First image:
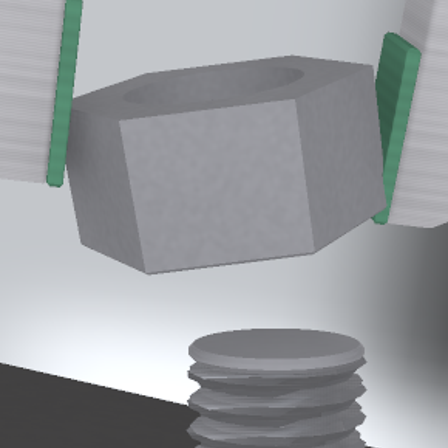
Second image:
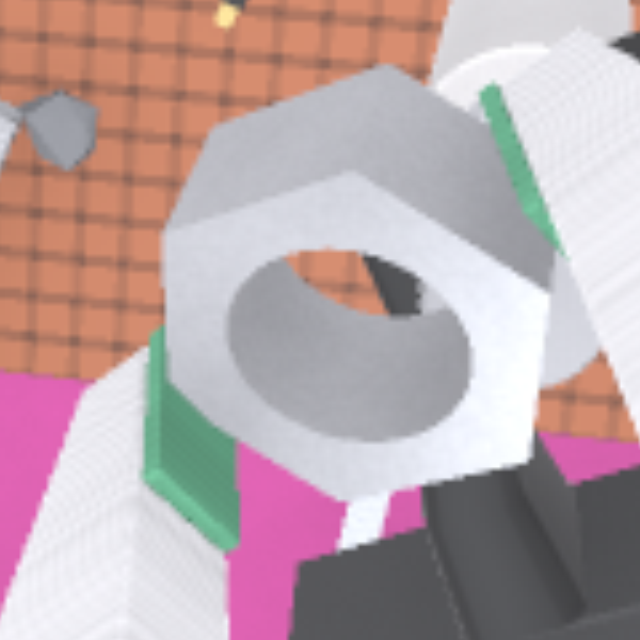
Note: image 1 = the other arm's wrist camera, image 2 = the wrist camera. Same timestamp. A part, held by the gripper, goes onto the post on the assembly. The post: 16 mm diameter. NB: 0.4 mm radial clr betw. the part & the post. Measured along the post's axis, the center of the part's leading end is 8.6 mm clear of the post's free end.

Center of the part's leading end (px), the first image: [235, 227]
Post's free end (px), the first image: [276, 342]
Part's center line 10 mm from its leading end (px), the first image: [219, 123]
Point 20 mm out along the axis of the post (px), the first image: [276, 108]
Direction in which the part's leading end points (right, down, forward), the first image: [0.11, 0.92, 0.36]
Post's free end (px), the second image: [514, 310]
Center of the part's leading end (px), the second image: [380, 228]
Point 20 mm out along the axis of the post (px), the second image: [502, 449]
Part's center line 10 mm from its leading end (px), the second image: [356, 314]
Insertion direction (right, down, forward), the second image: [0.22, -0.33, 0.92]
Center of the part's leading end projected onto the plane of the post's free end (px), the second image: [393, 182]
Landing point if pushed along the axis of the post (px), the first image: [235, 316]

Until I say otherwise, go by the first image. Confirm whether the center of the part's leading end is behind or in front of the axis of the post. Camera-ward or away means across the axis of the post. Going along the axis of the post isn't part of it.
Behind

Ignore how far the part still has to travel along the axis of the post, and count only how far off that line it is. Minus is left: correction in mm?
3.8 mm

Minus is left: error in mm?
-3.8 mm

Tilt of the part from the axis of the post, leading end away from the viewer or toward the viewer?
Away
